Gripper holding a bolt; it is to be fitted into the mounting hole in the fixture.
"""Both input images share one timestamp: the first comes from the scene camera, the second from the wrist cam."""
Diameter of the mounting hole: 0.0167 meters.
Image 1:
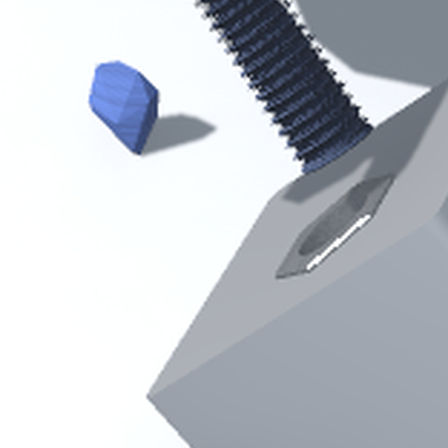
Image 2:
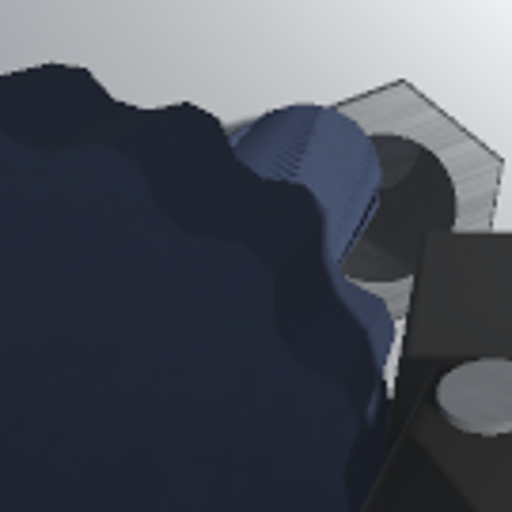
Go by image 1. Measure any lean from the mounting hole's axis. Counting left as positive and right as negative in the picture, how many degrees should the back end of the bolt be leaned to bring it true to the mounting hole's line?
8.1°

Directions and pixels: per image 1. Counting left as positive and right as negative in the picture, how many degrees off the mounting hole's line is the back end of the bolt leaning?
-8.1°

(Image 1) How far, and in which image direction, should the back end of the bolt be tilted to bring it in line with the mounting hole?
8.1° to the left

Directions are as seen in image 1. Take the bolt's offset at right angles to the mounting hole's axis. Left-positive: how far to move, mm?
9.6 mm

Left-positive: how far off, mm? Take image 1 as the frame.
-9.6 mm

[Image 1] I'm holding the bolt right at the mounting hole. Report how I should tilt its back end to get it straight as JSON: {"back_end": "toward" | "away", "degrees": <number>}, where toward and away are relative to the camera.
{"back_end": "toward", "degrees": 5.6}

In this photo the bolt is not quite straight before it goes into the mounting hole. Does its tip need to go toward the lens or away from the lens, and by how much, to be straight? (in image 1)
Away from the lens, 5.6°
